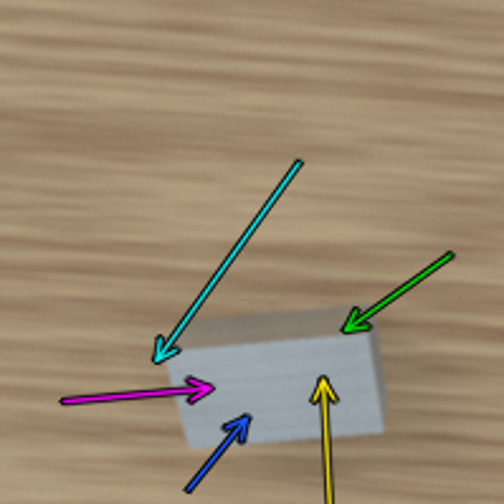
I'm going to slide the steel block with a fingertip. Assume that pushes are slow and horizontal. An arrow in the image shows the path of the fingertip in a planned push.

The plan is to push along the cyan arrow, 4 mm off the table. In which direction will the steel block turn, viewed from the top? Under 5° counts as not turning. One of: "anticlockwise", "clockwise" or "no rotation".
anticlockwise
